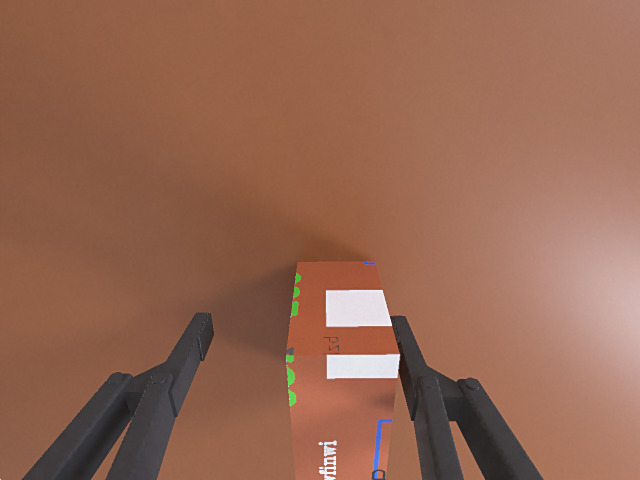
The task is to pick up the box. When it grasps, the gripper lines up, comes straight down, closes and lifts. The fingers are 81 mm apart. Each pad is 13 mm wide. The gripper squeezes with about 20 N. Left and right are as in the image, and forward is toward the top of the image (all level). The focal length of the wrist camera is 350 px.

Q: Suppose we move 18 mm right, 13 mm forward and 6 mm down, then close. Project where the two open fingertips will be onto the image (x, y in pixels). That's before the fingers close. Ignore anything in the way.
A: (252, 293) and (428, 296)

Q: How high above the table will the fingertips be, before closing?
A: 15 mm

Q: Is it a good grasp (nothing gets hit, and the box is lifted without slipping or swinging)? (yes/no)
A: yes
